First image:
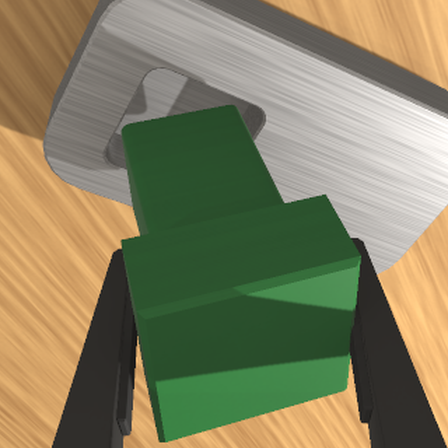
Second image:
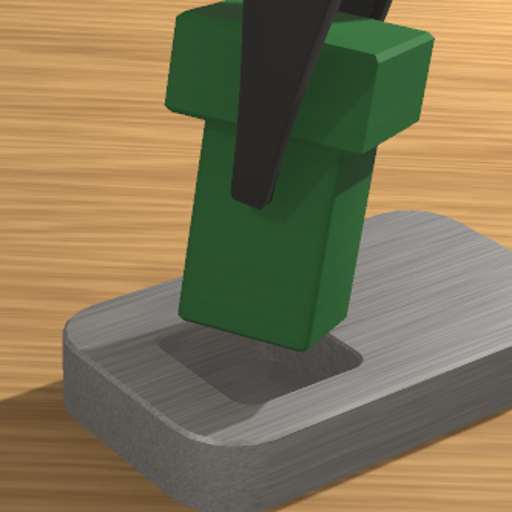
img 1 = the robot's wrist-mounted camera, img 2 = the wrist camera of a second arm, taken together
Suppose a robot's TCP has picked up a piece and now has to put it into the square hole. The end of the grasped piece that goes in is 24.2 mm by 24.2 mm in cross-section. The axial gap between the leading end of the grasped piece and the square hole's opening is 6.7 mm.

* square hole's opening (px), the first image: (184, 137)
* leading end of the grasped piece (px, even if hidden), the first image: (183, 158)
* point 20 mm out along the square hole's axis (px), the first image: (185, 197)
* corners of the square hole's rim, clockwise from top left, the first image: (152, 64), (269, 113), (211, 201), (100, 161)
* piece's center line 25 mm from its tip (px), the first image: (213, 240)
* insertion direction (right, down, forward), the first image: [-0.09, -0.57, 0.82]
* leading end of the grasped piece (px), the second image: (263, 318)
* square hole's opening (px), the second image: (259, 349)
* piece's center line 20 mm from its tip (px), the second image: (281, 209)
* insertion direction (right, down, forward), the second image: [-0.07, 0.83, 0.55]
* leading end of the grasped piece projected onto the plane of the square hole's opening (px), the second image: (261, 351)
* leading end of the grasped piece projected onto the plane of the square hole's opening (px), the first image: (183, 139)
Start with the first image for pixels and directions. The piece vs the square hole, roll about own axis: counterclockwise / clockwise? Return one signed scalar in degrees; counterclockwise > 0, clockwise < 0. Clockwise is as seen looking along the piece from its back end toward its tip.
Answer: 30
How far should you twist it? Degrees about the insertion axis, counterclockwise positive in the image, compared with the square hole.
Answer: -30
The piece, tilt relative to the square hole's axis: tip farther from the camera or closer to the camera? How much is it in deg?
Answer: 1° closer
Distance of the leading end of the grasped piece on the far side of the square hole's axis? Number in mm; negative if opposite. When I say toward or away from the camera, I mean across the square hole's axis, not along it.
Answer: 0.6
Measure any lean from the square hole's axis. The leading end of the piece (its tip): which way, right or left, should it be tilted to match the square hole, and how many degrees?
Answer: Right, 12°
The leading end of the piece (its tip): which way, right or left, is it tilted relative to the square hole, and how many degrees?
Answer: Left, 12°
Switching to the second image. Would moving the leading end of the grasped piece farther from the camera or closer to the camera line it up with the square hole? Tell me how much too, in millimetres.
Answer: 0.4 mm farther
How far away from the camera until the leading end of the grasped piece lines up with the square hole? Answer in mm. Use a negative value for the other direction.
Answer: 0.4
